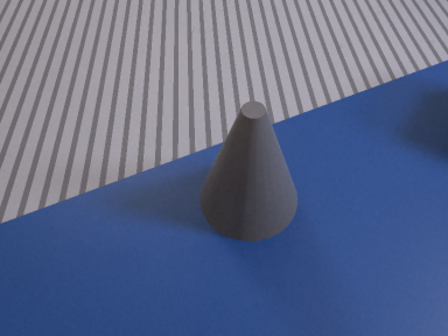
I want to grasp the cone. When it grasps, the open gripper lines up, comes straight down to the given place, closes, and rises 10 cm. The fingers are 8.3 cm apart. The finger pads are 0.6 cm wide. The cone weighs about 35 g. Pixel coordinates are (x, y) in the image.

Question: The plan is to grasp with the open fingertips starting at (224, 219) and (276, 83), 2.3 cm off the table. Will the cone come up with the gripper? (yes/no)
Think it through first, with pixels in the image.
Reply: Way in: clear.
The fingers overlap it by 3.5 cm from their tips.
Width at the pads: 3.0 cm
Once gripped, the pads press on it about 20° from head-on.
Weight: about 35 g
Center of mass: (249, 174), 0.3 cm horizontally from the middle of where it's gripped
The pads can hold that.
Answer: yes
